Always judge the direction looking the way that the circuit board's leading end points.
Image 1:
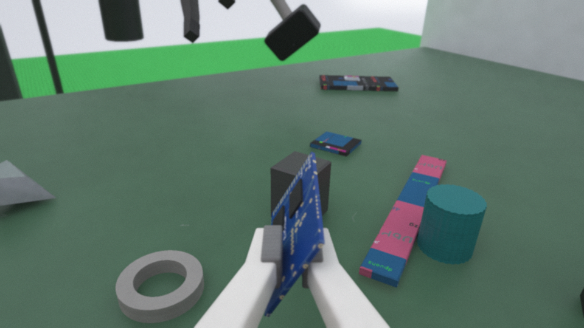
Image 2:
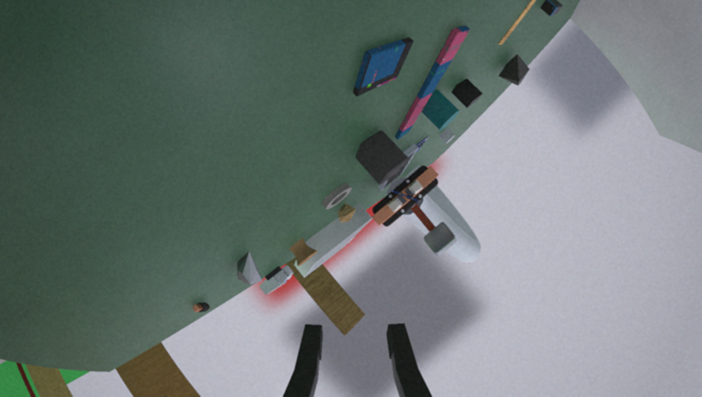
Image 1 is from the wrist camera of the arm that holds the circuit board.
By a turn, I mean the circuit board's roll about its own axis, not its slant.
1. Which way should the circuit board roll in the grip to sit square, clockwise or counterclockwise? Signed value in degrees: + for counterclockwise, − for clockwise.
28
